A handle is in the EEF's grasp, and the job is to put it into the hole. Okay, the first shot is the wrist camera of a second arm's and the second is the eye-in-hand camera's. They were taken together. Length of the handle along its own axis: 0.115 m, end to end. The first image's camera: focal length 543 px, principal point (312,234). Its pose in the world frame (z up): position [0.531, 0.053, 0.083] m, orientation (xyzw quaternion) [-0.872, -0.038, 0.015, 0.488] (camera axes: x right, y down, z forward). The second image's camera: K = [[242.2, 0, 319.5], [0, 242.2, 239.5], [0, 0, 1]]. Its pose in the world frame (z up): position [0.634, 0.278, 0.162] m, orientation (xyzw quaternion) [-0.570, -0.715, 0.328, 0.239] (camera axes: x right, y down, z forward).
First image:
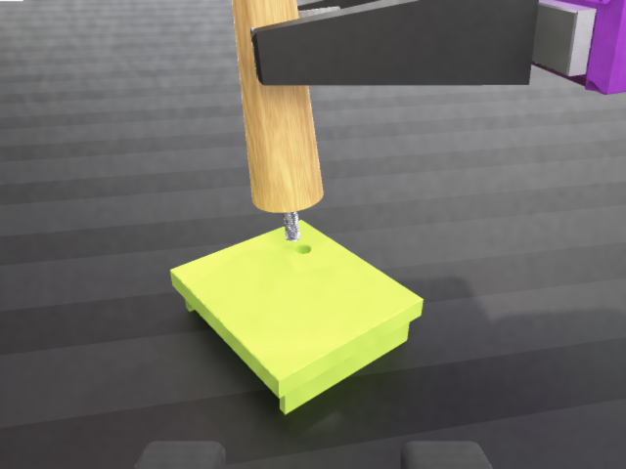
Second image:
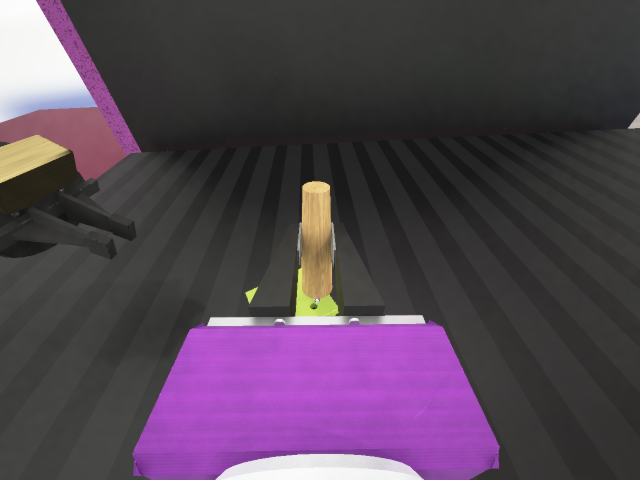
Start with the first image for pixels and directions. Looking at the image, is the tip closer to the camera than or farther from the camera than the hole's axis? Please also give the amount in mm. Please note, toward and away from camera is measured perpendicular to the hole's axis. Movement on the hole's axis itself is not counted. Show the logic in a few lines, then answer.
The first image: tip at (293,238), hole at (303,248)
The second image: tip at (316,300), hole at (313,306)
Let g be the gap along the axis, d the offset away from the first image's camera, and s the offset to the right in the first image
s ≈ -4.1 mm
In the first image it looks 4.2 mm out along the axis: 0.84 g + 0.55 d + 0.01 s = 4.2
In the second image it looks 3.4 mm across the axis (right is positive): 0.97 d - 0.23 s = 3.4
Solving: g = 3.4 mm, d = 2.5 mm
=> 2.5 mm farther

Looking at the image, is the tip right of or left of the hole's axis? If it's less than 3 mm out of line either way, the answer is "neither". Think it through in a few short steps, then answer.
Tip at (293,238), hole at (303,248)
Gap along the axis ≈ 3.4 mm
Pushed straight in, it lands at (293,245)
Its miss has a component of 10.0 px left
Scale that way ≈ 2.47 px/mm
Offset = 10.0 / 2.47 = 4.0 mm
=> Left

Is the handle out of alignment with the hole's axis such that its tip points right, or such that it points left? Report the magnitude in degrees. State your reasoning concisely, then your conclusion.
Tip at (293,238)
50 mm back along its center line: (278,118)
If it were straight, that would be at (291,119)
The difference has a component of 13.5 px left
At about 2.8 px/mm, that's 13.5 / 2.8 = 4.8 mm
Its tail end leans asin(4.8 / 50) = 6° that way, so its tip points right
=> 6 degrees right

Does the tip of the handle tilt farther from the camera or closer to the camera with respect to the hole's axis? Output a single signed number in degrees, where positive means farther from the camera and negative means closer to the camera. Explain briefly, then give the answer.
If it were straight, the handle would be seen about 58° from end-on
It's seen about 60° from end-on
Its tail end leans 60 - 58 = 2° farther from the camera, so its tip points closer to the camera
=> -2

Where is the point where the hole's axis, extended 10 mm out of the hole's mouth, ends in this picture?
(303,227)

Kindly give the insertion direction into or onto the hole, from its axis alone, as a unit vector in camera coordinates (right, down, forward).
[-0.01, 0.85, 0.52]

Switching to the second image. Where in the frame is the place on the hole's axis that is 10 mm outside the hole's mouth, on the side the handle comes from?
(313,300)

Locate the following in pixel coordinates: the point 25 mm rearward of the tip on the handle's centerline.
(316,282)

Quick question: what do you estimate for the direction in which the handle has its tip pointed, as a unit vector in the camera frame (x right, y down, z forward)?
[0.00, 0.80, 0.60]

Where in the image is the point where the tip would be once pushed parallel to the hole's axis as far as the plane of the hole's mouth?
(317,302)
